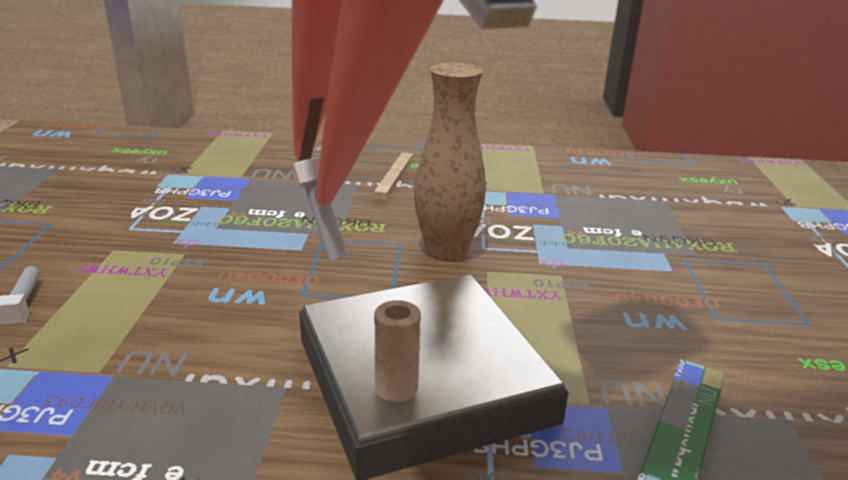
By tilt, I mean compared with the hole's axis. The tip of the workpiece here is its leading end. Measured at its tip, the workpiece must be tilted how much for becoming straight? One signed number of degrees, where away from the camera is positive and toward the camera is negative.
+30°
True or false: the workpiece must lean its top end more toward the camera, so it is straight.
True
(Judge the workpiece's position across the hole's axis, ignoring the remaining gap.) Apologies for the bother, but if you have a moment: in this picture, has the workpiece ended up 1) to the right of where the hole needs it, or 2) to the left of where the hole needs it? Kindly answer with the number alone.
2
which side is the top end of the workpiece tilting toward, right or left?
left
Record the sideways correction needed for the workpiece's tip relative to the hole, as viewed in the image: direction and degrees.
Left, 17°
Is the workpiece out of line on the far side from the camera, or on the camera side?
On the far side from the camera, 18.4 mm.
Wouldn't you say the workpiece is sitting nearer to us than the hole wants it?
No
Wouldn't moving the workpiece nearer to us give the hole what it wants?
Yes
